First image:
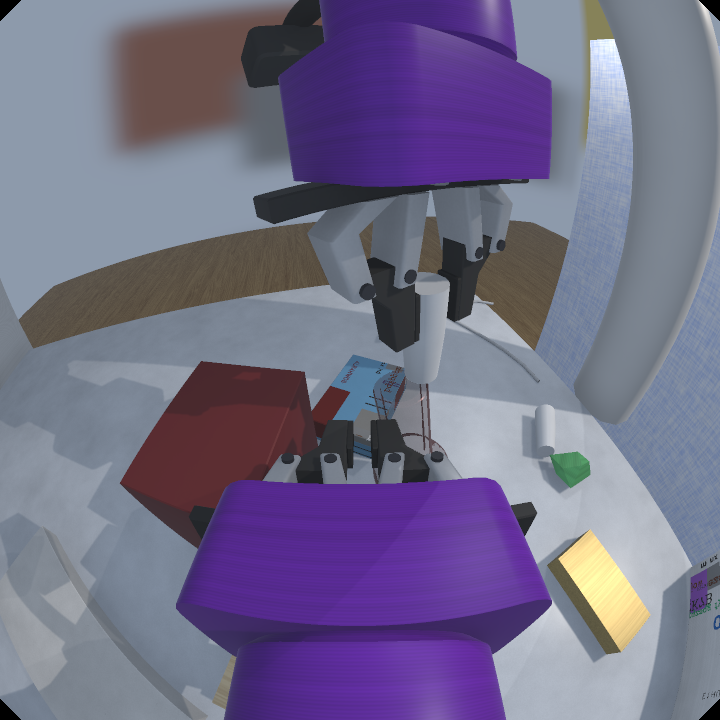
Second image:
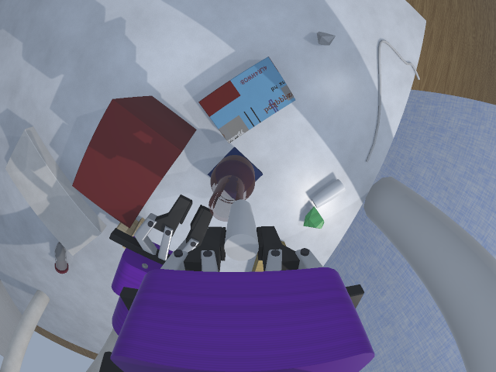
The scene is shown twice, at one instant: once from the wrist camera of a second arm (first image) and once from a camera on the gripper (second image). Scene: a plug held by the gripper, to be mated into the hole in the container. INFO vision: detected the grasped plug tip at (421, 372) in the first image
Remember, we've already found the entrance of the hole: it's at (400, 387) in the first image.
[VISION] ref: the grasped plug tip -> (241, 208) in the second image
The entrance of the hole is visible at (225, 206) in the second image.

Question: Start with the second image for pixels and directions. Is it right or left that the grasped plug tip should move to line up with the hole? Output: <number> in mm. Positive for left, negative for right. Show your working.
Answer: Tip at (241, 208), hole at (225, 206)
Gap along the axis ≈ 1.9 mm
Pushed straight in, it lands at (241, 207)
Its miss has a component of 15.9 px right
Scale that way ≈ 1.37 px/mm
Offset = 15.9 / 1.37 = 11.6 mm
Final answer: 11.6
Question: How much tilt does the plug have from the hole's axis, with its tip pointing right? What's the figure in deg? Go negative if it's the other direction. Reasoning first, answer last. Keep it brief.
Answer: Tip at (241, 208)
30 mm back along its center line: (241, 232)
If it were straight, that would be at (238, 228)
The difference has a component of 3.5 px right
At about 1.68 px/mm, that's 3.5 / 1.68 = 2.1 mm
Its tail end leans asin(2.1 / 30) = 4° that way, so its tip points left
Final answer: -4
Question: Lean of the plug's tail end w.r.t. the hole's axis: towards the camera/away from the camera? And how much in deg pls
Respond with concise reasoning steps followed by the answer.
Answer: If it were straight, the plug would be seen about 23° from end-on
It's seen about 29° from end-on
Its tail end leans 29 - 23 = 6° away from the camera, so its tip points towards the camera
Final answer: 6 degrees away
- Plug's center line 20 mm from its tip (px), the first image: (422, 336)
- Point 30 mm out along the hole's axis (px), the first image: (391, 329)
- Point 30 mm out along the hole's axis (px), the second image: (219, 225)
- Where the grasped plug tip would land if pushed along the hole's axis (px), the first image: (421, 375)
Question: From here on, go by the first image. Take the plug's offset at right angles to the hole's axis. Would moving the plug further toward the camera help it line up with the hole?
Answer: Yes
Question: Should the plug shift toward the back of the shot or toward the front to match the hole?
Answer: Toward the front
